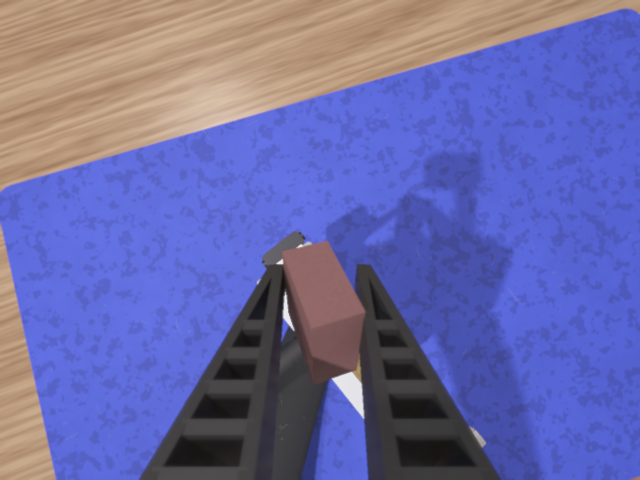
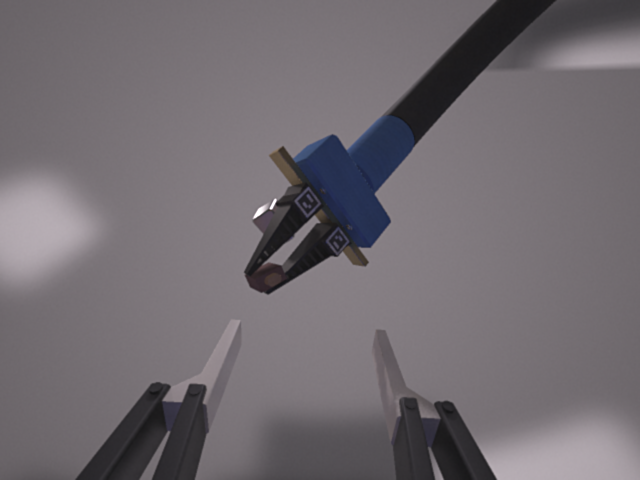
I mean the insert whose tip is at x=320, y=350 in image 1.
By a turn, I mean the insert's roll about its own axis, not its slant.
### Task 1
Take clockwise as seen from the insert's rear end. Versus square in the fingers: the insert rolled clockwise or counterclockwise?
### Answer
counterclockwise
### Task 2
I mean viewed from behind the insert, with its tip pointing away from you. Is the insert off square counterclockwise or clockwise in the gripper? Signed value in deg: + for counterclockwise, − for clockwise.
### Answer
+19
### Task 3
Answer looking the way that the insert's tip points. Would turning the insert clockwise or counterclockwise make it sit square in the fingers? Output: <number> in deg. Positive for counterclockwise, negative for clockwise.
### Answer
-19
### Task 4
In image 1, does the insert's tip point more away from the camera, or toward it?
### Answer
away
